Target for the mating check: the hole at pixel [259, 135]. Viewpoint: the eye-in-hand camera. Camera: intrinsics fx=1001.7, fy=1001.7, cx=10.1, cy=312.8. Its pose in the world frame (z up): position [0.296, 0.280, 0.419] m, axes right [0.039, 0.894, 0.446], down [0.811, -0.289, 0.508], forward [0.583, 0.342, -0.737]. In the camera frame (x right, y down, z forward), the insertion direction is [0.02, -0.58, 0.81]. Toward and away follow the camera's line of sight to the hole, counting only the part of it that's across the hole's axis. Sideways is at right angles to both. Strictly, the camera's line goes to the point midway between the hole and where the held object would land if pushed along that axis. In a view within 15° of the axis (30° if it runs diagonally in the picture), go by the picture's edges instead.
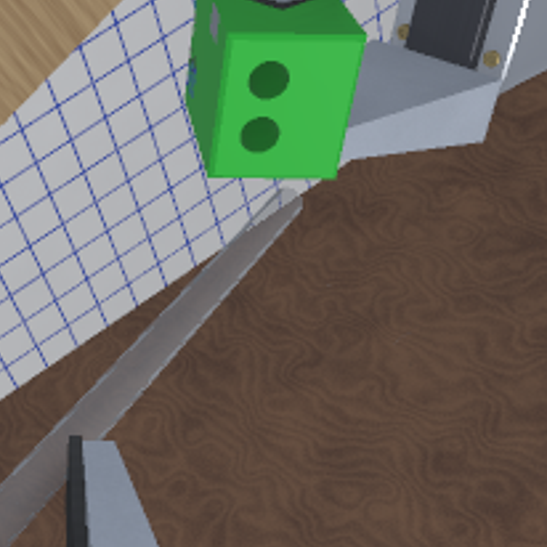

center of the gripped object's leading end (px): (288, 201)
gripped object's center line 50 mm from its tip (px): (190, 309)
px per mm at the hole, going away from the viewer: 3.8
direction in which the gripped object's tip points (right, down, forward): [0.55, -0.47, 0.69]
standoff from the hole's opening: 24 mm
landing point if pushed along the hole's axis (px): (267, 152)

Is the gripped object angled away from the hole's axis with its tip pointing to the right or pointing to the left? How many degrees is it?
right, 28°

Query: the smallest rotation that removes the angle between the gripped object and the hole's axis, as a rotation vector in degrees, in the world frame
[-32, 2, 1]

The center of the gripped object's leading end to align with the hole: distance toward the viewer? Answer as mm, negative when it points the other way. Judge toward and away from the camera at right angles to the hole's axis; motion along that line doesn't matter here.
5

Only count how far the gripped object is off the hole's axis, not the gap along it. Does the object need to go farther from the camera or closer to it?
Closer to the camera, by 5 mm.

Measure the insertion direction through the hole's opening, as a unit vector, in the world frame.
[0.00, 0.46, -0.89]

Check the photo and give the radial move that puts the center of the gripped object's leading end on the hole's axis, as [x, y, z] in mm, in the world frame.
[-4.5, -2.0, -1.0]

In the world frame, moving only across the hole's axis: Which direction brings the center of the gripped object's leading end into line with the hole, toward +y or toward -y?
-y

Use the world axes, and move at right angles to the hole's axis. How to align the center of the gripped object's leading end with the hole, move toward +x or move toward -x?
-x

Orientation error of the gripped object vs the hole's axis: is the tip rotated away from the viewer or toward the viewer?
away
